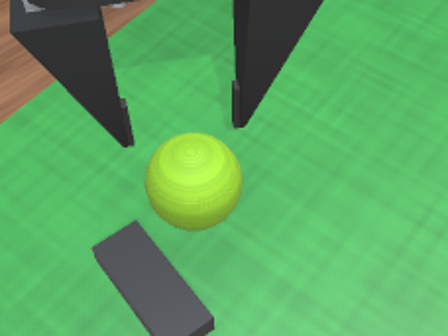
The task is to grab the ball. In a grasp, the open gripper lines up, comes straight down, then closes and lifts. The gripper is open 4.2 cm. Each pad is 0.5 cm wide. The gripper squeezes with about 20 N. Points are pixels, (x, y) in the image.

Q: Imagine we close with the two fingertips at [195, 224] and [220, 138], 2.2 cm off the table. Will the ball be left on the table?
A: No.
